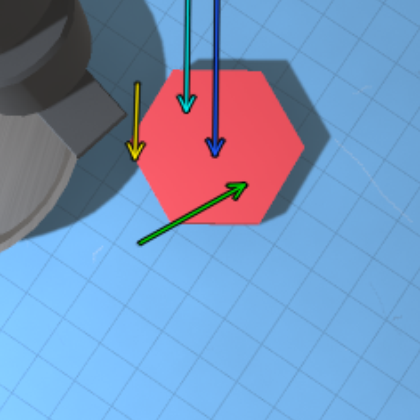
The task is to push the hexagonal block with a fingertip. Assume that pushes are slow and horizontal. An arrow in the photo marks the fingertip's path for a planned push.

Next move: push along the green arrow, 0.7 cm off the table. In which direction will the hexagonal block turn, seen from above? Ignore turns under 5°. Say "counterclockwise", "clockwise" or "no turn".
counterclockwise
